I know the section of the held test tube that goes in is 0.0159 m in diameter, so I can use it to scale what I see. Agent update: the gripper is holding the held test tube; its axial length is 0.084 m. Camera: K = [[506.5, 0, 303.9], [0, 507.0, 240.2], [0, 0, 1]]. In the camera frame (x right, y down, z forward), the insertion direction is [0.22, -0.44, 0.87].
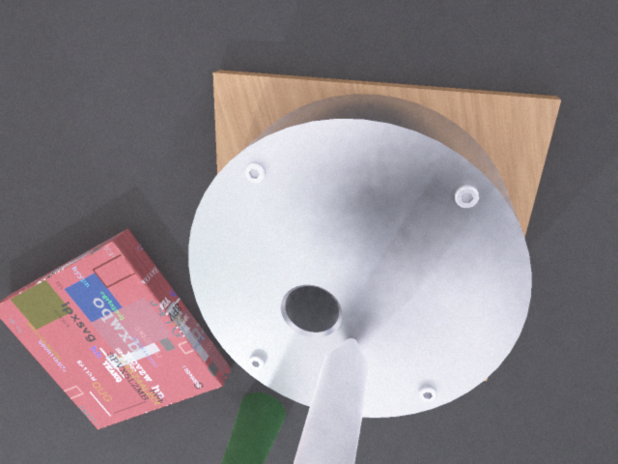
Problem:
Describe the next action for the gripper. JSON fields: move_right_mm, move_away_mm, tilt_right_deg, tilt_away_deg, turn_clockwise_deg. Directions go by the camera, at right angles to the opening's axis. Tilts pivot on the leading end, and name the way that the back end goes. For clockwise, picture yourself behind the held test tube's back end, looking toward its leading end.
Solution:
{"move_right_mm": -17.0, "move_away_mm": -7.8, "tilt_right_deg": 0, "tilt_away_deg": 0, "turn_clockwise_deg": 0}

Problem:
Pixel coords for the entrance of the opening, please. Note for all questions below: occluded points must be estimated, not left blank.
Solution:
[311, 311]

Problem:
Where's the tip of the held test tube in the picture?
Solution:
[351, 342]

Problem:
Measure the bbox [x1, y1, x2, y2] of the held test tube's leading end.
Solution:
[346, 338, 357, 347]

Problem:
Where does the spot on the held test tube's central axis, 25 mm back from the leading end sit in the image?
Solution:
[340, 390]

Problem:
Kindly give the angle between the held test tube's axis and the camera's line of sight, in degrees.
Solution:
38

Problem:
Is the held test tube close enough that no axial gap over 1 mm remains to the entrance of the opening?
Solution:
Yes

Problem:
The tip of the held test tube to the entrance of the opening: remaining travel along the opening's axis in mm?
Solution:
0 mm

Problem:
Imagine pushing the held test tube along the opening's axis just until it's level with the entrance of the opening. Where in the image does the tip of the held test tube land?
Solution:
[351, 342]

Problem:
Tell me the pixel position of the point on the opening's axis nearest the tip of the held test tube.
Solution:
[311, 312]

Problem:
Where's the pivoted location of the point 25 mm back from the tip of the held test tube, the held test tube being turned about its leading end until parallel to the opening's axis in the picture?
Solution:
[341, 391]
